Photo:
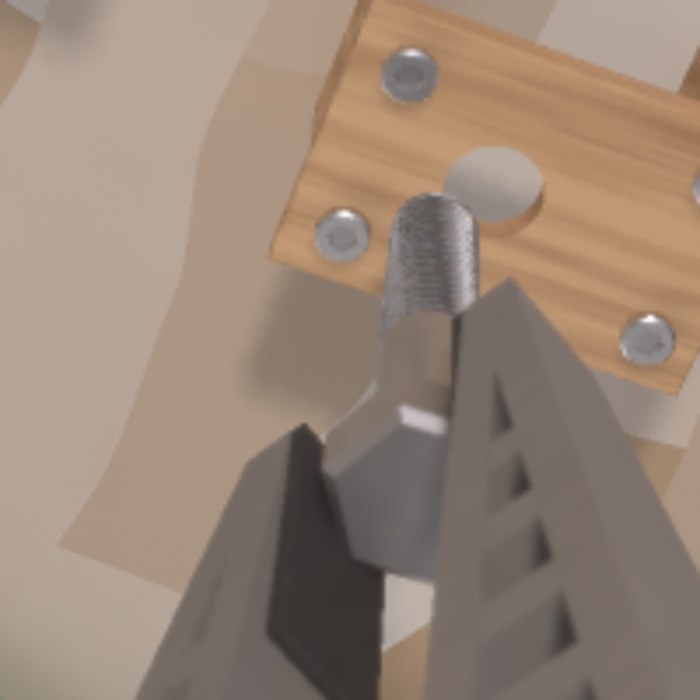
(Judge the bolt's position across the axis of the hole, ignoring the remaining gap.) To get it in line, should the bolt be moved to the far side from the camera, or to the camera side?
To the far side from the camera, 2 mm.
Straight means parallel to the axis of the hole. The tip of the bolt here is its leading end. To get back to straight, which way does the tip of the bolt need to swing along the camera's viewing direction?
Toward the camera
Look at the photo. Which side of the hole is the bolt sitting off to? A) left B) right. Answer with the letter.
A
